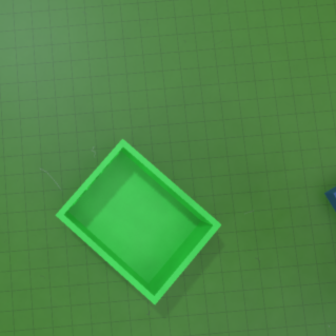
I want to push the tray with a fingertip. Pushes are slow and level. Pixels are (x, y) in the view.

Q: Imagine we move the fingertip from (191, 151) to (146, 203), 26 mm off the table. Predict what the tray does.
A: It slides along with almost no turn.
